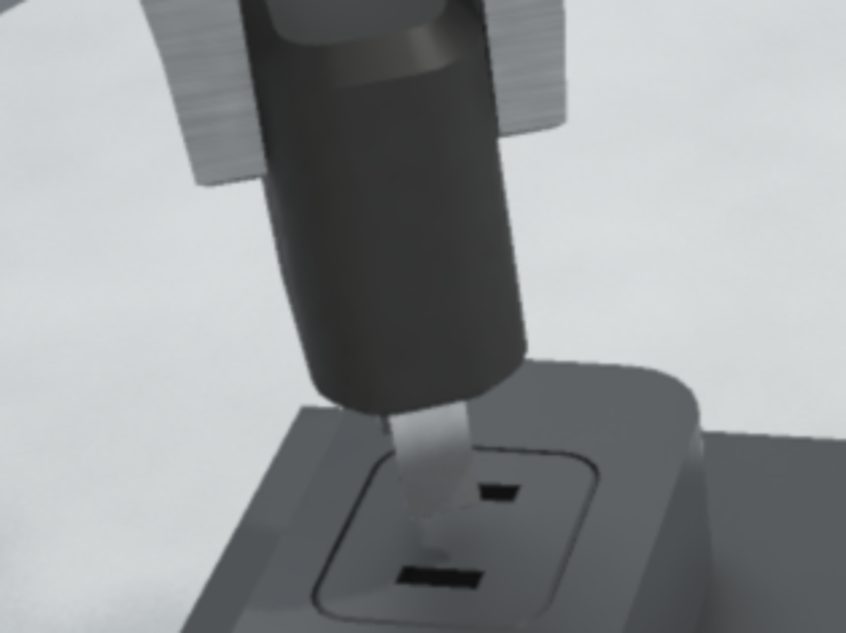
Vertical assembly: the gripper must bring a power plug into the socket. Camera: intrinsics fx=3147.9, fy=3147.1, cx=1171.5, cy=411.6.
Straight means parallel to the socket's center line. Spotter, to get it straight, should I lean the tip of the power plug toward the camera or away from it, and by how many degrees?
Toward the camera, 2°

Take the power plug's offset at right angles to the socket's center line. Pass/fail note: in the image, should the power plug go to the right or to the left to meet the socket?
To the right

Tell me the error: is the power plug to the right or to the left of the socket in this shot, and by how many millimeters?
To the left, 2 millimeters

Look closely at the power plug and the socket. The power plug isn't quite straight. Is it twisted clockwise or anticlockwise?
anticlockwise

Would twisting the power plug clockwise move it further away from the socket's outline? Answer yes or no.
No

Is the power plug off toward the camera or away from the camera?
away from the camera

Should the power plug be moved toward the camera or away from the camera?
toward the camera
